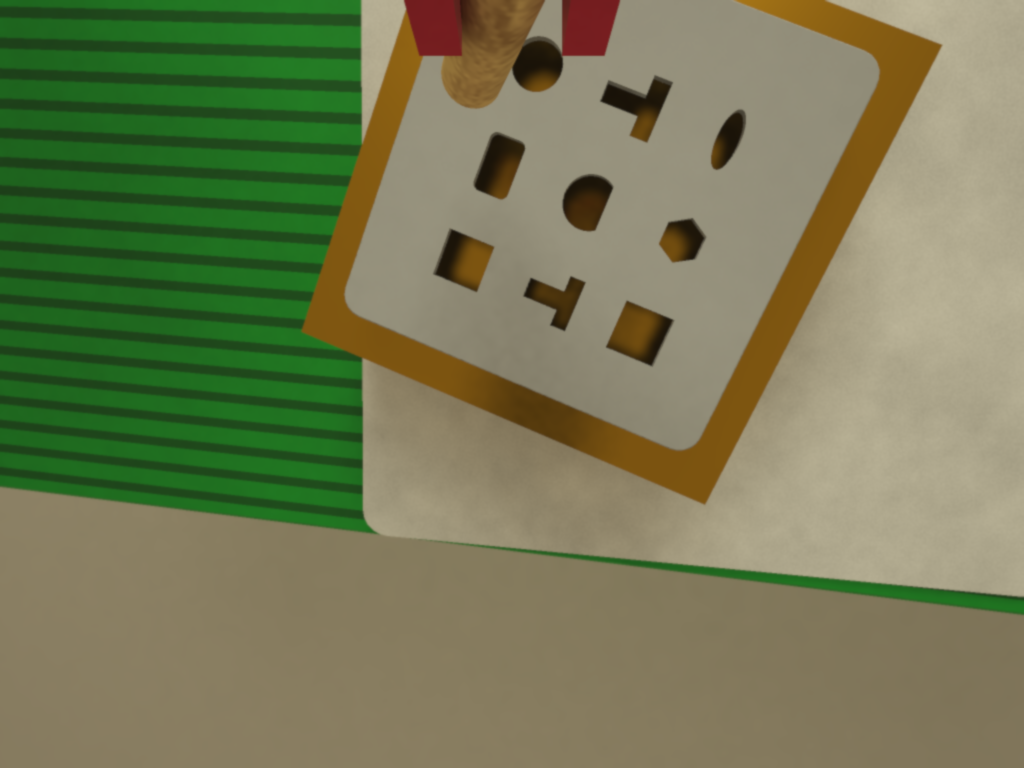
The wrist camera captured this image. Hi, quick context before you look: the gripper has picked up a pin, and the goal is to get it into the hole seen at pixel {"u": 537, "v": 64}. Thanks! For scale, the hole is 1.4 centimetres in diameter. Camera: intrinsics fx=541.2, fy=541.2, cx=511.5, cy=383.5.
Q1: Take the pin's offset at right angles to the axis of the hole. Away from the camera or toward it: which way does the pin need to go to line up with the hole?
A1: away
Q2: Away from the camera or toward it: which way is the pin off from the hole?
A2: toward
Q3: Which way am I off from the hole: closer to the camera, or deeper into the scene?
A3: Closer to the camera.
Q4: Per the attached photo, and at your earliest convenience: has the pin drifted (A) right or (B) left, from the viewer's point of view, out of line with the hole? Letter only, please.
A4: B
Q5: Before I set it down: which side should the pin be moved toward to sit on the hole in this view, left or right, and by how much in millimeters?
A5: Right, 15.8 millimeters
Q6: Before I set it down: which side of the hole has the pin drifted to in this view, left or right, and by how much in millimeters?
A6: Left, 15.8 millimeters
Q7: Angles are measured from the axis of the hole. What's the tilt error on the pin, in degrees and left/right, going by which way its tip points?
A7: 20.6° left
